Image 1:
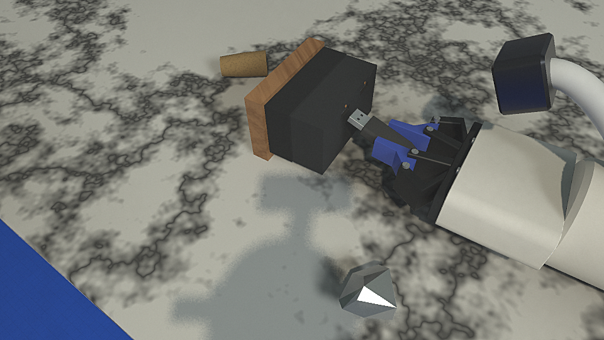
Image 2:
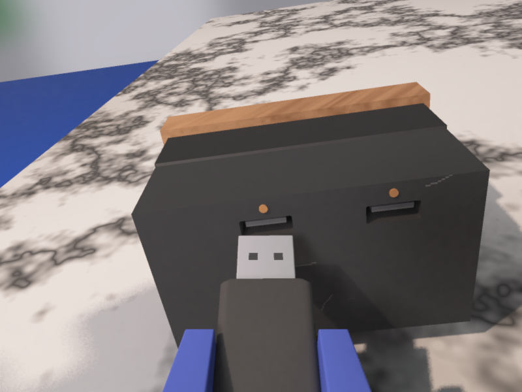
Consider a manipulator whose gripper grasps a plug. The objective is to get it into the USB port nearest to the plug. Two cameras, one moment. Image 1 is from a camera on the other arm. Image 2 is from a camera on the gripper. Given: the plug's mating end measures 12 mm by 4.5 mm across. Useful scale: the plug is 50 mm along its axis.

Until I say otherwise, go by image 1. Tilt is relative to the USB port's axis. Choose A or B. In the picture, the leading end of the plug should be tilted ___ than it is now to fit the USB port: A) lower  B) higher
A
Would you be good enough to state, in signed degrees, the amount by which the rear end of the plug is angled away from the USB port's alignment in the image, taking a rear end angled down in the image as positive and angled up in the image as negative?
+14°
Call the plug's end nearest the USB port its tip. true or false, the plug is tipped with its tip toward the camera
true
